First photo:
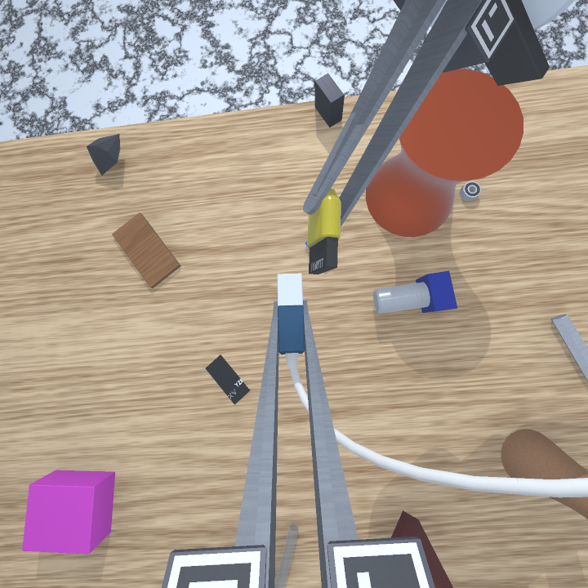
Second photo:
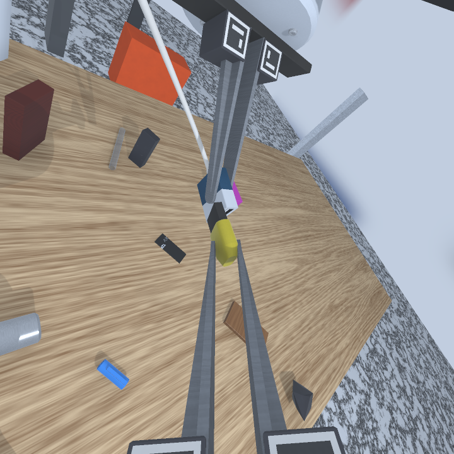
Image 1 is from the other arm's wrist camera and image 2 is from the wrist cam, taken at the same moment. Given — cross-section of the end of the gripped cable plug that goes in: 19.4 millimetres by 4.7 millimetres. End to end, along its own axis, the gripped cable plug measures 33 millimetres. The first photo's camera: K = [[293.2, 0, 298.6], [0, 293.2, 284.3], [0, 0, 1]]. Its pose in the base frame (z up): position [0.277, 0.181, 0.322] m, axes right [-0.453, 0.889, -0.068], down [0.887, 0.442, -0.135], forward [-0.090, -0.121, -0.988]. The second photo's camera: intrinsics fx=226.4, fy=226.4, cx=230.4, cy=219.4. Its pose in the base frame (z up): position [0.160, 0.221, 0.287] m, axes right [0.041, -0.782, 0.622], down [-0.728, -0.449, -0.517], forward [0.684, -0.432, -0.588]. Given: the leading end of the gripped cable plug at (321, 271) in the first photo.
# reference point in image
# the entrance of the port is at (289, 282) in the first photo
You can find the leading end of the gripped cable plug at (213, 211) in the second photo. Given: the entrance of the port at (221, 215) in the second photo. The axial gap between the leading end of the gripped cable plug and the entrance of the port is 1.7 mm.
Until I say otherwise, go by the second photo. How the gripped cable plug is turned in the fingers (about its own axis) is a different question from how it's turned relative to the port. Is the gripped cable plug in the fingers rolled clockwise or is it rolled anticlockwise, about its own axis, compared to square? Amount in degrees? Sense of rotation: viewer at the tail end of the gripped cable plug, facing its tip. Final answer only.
Clockwise, 18°

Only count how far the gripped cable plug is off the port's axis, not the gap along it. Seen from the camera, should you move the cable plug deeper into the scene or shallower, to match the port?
Deeper

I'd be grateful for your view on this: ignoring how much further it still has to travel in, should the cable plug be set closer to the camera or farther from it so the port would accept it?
farther

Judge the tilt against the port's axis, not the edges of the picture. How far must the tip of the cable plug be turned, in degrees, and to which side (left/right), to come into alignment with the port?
2 degrees, right

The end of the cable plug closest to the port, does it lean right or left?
It leans left.

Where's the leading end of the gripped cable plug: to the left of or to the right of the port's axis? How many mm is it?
Left, 4 mm

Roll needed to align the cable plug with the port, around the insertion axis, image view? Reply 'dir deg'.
cw 17

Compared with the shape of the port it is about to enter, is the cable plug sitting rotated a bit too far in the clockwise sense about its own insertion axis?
No

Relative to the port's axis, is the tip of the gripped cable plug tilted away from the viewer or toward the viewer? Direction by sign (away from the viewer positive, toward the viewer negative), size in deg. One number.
9

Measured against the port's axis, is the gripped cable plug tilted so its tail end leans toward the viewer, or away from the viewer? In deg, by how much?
Toward, 9°
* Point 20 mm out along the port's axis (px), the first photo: (288, 240)
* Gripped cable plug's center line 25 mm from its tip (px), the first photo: (323, 212)
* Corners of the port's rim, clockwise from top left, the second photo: (210, 221), (227, 208), (233, 208), (216, 221)
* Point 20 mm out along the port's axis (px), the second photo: (229, 243)
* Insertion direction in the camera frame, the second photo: [-0.27, -0.91, 0.30]
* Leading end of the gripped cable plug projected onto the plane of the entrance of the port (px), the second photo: (213, 208)
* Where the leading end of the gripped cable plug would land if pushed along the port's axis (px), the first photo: (322, 275)
